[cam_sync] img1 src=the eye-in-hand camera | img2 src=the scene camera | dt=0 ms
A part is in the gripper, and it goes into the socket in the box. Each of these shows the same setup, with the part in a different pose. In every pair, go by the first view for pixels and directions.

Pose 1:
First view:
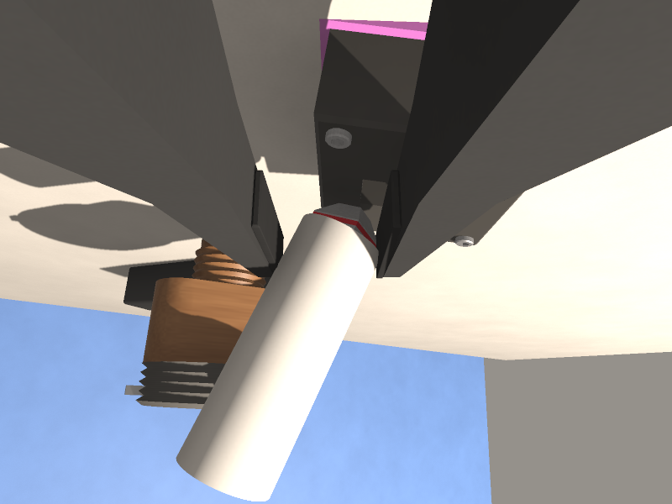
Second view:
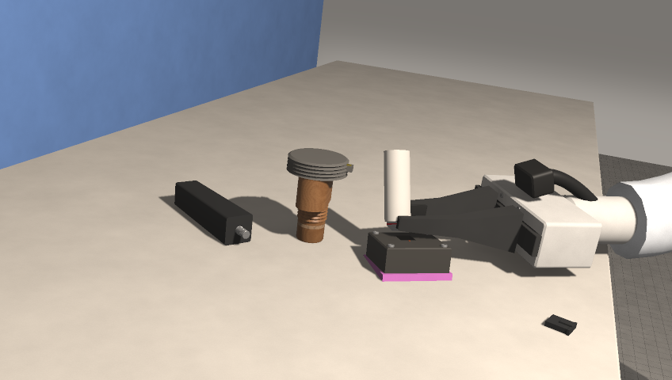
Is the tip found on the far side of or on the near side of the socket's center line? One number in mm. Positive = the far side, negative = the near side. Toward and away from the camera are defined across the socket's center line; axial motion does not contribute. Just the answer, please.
4
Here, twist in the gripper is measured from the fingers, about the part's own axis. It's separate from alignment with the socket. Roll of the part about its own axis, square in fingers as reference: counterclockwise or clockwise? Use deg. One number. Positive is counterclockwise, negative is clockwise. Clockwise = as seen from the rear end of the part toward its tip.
27.9
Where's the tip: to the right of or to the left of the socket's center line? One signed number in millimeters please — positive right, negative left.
-9
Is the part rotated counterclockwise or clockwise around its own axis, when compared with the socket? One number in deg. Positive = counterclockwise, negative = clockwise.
27.7
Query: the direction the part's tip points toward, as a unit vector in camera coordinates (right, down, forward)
[0.43, -0.86, 0.26]

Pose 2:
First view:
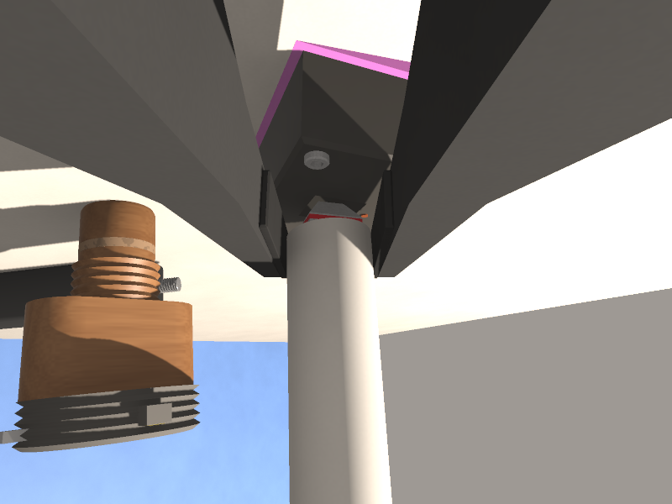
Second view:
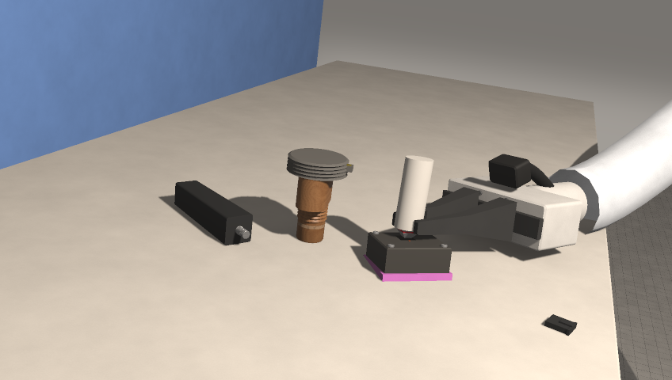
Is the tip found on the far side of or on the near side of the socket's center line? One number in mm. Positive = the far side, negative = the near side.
-2
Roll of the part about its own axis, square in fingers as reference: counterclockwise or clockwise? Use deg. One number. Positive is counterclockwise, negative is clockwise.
-19.1
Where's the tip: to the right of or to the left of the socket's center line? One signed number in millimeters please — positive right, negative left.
-1
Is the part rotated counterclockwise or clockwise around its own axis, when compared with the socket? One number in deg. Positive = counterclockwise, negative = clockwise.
2.5
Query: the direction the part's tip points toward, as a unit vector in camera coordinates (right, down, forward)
[-0.05, -0.94, 0.34]

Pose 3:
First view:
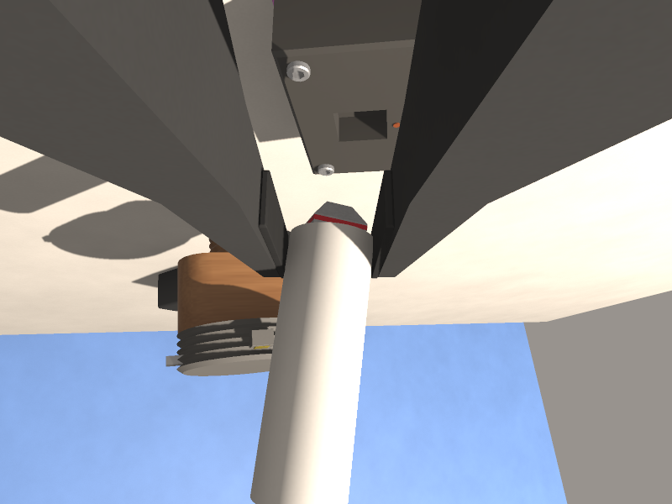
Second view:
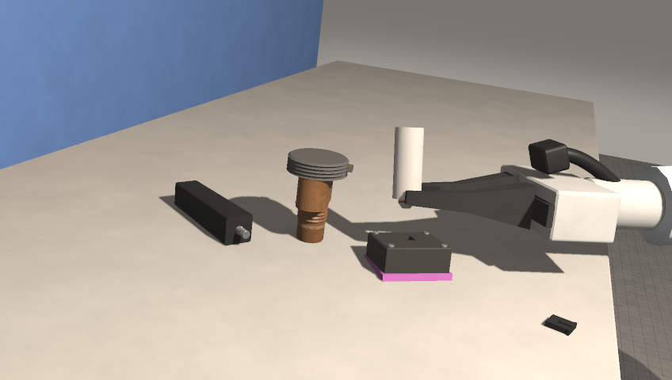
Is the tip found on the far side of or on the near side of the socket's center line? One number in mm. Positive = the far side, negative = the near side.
0
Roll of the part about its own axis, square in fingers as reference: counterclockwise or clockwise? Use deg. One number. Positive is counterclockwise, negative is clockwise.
-17.9
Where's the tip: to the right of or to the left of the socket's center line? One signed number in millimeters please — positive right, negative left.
-8
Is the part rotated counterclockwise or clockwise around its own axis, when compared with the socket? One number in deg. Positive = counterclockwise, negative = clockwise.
-24.4
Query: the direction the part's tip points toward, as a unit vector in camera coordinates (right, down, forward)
[0.12, -0.95, 0.27]

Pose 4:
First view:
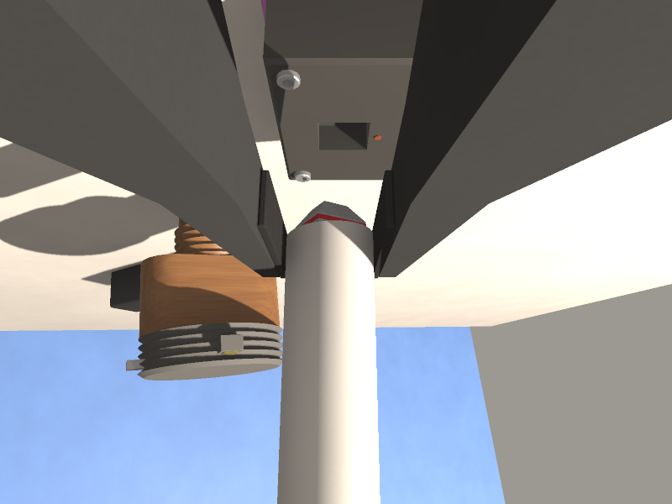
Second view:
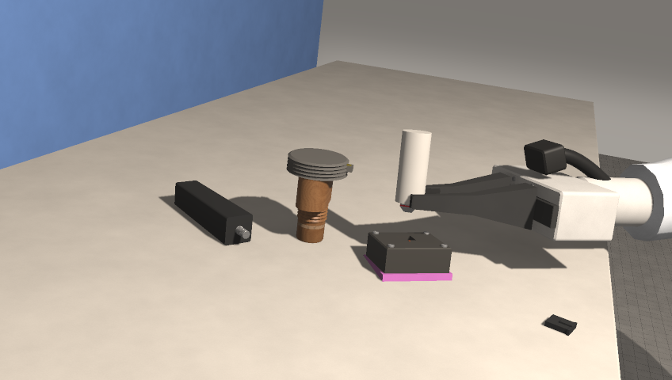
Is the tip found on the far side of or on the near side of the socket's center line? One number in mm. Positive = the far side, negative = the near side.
-2
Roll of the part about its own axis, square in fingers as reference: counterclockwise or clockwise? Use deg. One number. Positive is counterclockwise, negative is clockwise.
-30.5
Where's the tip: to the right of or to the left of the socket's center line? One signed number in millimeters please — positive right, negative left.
-4
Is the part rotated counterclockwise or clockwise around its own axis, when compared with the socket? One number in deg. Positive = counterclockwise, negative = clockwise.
-30.5
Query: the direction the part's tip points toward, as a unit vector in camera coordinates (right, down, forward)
[0.00, -0.95, 0.31]
